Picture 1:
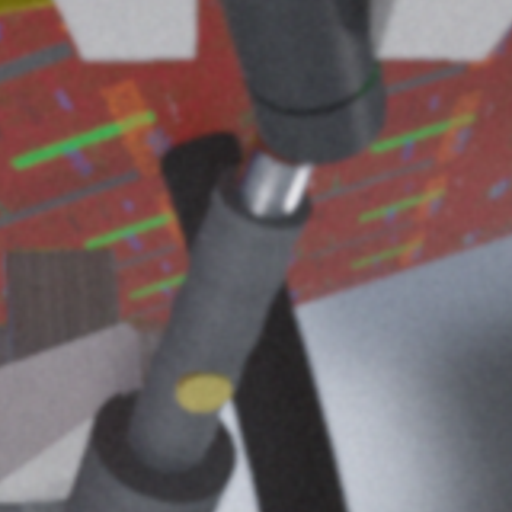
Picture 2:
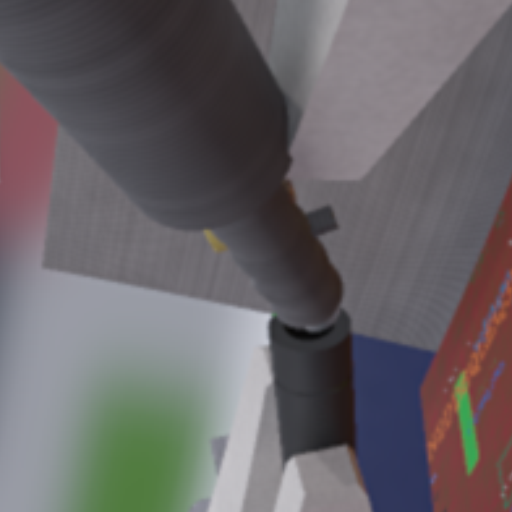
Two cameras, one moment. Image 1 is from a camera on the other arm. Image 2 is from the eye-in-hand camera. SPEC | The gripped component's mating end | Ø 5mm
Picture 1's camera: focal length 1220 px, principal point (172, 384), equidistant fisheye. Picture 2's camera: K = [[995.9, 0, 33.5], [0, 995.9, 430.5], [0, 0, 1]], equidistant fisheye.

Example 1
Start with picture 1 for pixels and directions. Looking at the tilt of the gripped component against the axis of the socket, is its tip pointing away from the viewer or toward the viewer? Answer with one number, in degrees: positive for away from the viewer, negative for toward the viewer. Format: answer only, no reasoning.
17
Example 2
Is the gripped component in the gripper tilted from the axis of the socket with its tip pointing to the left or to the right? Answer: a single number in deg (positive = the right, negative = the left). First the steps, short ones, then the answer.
Tip at (284, 146)
30 mm back along its center line: (178, 411)
If it were straight, that would be at (329, 326)
The difference has a component of 159.4 px to the left
At about 10.82 px/mm, that's 159.4 / 10.82 = 14.7 mm
Its back end leans asin(14.7 / 30) = 29° that way, so its tip points to the right
So: 29
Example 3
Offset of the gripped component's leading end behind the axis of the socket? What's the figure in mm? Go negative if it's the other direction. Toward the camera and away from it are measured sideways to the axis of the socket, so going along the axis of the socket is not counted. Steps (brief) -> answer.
Picture 1: tip at (284, 146), socket at (321, 110)
Picture 2: tip at (317, 309), socket at (309, 324)
Let g be the gap along the axis, d the offset away from picture 1's camera, and s the offset to the right in picture 1
s ≈ -3.1 mm
In picture 1 it looks 2.1 mm out along the axis: 0.6 g - 0.8 d - 0.02 s = 2.1
In picture 2 it looks 1.6 mm out along the axis: 0.8 g + 0.05 d + 0.6 s = 1.6
Solving: g = 4.3 mm, d = 0.7 mm
So: 0.7
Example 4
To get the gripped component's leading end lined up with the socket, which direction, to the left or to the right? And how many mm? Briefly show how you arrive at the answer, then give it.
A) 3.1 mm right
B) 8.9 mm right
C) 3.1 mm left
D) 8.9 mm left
Tip at (284, 146), socket at (321, 110)
Gap along the axis ≈ 4.3 mm
Pushed straight in, it lands at (275, 112)
Its miss has a component of 44.5 px to the left
Scale that way ≈ 14.17 px/mm
Offset = 44.5 / 14.17 = 3.1 mm
So: A
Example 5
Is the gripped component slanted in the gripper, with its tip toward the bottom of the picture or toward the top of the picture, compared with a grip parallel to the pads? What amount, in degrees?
Up, 28°
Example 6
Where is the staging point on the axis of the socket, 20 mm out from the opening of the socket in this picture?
(349, 251)
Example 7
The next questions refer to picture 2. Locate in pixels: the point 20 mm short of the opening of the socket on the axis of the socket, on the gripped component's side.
(292, 163)
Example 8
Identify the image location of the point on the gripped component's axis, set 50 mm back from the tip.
(121, 29)
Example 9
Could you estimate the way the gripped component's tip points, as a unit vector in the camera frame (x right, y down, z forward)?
[0.48, 0.25, 0.84]
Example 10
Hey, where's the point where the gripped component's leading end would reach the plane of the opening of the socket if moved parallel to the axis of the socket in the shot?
(320, 341)
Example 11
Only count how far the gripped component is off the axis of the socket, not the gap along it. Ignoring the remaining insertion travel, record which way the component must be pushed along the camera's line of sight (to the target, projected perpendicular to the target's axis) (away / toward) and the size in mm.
Away, 3.1 mm
